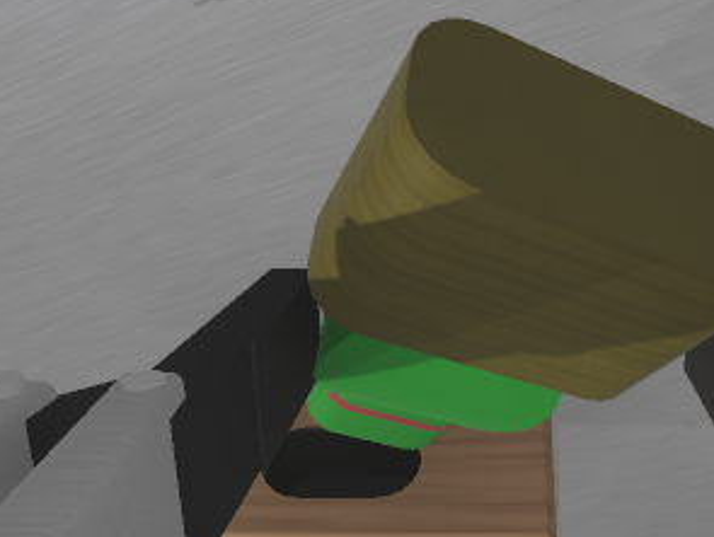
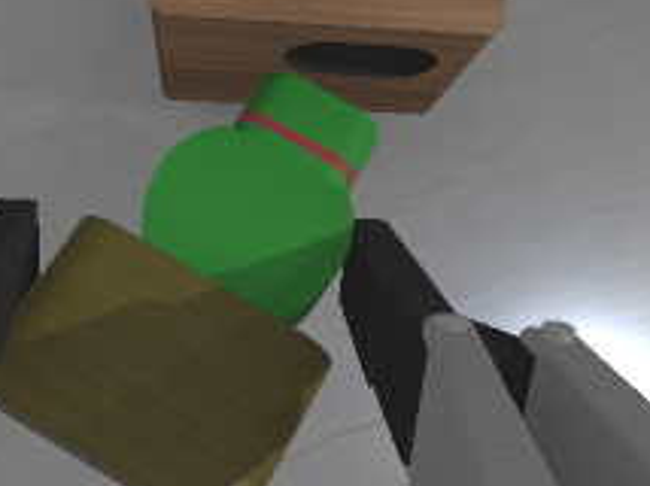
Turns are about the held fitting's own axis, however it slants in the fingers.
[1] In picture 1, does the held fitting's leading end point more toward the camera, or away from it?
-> Away
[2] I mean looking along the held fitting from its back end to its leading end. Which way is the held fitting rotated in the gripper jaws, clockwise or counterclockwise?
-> Clockwise
